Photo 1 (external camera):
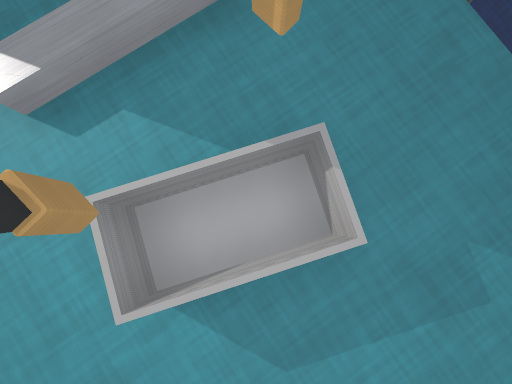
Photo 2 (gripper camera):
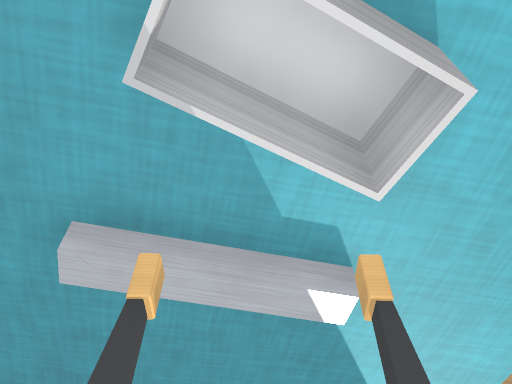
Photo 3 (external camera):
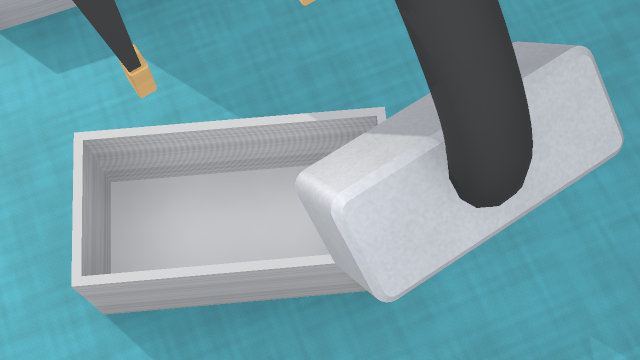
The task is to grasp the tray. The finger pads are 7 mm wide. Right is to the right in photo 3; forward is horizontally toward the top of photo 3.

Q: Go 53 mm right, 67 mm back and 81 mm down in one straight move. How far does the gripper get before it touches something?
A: All the way
